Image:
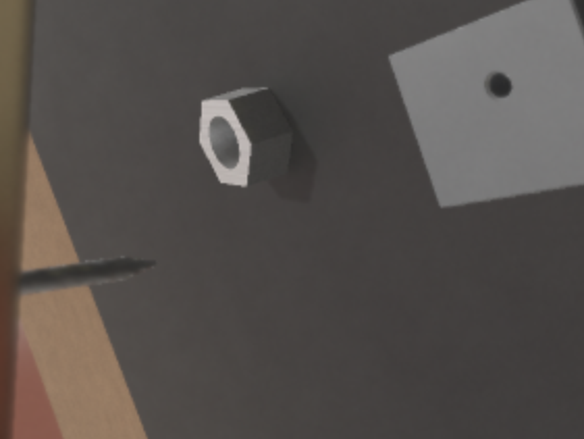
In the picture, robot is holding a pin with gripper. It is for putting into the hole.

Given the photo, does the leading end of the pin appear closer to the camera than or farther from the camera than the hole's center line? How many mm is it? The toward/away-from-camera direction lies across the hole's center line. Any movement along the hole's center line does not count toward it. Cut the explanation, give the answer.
0.3 mm closer

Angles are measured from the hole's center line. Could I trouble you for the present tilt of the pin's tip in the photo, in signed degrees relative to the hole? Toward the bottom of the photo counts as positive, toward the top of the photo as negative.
+9°

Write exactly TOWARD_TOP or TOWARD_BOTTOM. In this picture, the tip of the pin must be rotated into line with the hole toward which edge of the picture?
TOWARD_TOP

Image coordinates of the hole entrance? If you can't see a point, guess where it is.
[498, 86]

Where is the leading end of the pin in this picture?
[155, 263]

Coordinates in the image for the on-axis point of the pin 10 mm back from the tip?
[92, 272]

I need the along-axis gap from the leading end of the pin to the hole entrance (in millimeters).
68.7

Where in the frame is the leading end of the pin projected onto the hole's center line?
[133, 201]

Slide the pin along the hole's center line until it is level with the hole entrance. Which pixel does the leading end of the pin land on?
[520, 140]
